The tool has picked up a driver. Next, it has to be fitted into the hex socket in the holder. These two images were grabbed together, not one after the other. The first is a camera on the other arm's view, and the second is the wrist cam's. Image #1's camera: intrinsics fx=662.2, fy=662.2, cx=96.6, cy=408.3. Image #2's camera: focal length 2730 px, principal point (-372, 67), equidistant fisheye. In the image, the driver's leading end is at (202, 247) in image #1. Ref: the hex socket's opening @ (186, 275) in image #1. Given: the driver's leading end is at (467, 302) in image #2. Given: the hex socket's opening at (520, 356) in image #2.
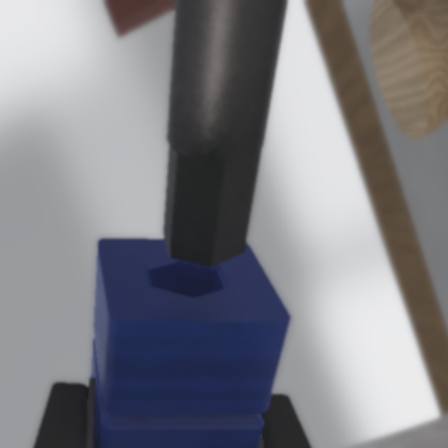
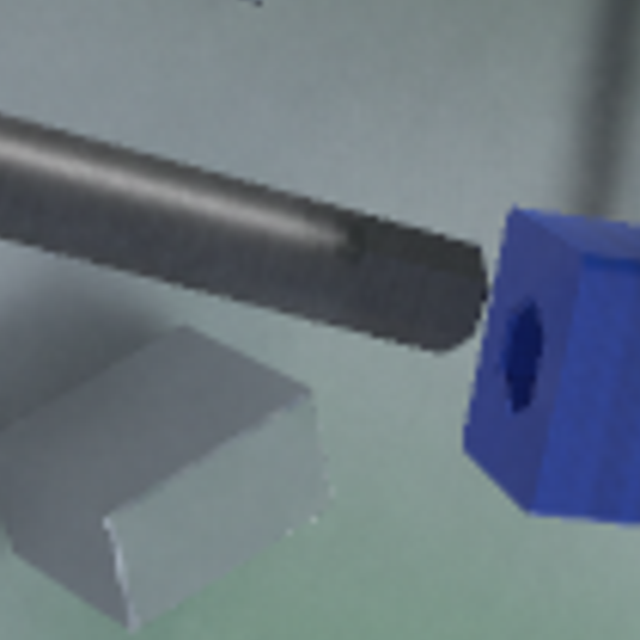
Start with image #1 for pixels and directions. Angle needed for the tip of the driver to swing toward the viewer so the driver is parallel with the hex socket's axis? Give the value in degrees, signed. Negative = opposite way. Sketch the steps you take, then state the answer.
If it were straight, the driver would be seen about 67° from end-on
It's seen about 59° from end-on
Its tail end leans 67 - 59 = 8° toward the viewer, so its tip points away from the viewer
=> 8
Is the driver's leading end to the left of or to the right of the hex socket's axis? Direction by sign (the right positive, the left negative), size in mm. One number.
1.1
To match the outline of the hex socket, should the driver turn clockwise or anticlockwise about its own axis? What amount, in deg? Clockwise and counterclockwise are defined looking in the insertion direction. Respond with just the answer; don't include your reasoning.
clockwise, 1 degree
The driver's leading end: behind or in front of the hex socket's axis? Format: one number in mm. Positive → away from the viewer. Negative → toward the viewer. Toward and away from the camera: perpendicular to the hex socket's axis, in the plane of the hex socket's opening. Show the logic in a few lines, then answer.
Image #1: tip at (202, 247), hex socket at (186, 275)
Image #2: tip at (467, 302), hex socket at (520, 356)
Let g be the gap along the axis, d the offset away from image #1's camera, and s the offset to the right in image #1
s ≈ 1.1 mm
In image #1 it looks 2.7 mm out along the axis: 0.9 g + 0.43 d = 2.7
In image #2 it looks -3.2 mm across the axis (down is positive): 0.9 d - 0.43 s = -3.2
Solving: g = 4.4 mm, d = -3.0 mm
=> -3.0
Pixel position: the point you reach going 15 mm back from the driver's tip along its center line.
(222, 74)
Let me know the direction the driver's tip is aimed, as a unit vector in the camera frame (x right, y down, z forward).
[0.01, 0.70, 0.71]
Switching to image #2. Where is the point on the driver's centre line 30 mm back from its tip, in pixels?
(64, 193)
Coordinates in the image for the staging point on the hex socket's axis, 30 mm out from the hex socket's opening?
(103, 301)
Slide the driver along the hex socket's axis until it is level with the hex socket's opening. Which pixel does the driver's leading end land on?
(527, 309)
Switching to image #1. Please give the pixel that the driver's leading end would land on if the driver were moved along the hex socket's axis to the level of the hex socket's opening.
(195, 290)
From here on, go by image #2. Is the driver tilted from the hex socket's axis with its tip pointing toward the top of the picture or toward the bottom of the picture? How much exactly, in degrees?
down, 7 degrees
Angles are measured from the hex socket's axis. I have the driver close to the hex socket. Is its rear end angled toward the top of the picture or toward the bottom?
Top
